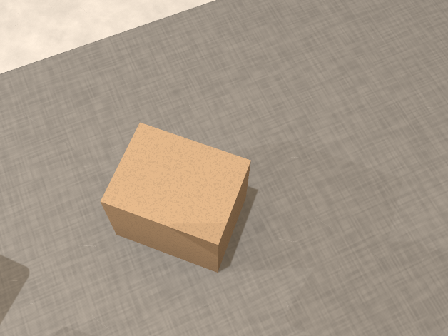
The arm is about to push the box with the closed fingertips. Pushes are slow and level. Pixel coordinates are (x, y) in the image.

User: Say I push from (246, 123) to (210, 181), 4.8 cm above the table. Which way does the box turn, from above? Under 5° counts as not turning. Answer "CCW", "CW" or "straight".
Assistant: CW

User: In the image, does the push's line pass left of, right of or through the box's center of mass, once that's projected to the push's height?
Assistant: Right of it

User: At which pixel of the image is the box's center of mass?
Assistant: (179, 199)
